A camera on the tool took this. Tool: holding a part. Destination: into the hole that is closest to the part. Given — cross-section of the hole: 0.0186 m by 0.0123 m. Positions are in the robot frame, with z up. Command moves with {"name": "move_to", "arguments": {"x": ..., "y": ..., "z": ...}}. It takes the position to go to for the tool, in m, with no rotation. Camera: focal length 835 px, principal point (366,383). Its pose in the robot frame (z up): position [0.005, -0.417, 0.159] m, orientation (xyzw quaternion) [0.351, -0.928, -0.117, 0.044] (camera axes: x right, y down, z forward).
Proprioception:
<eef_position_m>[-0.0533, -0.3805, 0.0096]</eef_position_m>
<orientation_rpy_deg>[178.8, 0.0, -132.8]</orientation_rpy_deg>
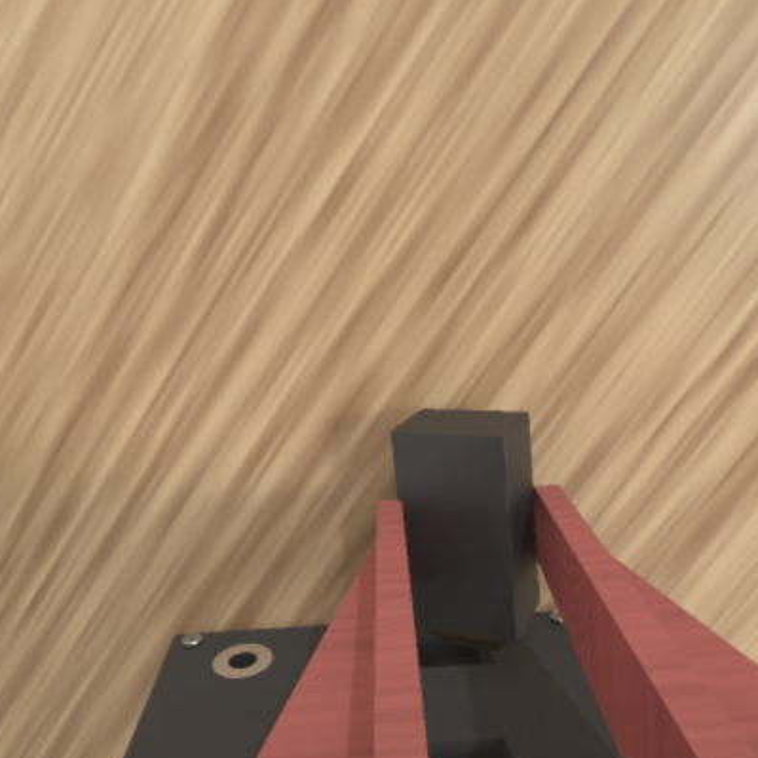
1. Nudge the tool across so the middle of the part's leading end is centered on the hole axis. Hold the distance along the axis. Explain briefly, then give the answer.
Now at [-0.0533, -0.3805, 0.0096]
Move by [0.0044, 0.0044, -0.0014]
x: -0.0533 + 0.0044 = -0.0489
y: -0.3805 + 0.0044 = -0.3761
z: 0.0096 - 0.0014 = 0.0082
=> {"name": "move_to", "arguments": {"x": -0.0489, "y": -0.3761, "z": 0.0082}}
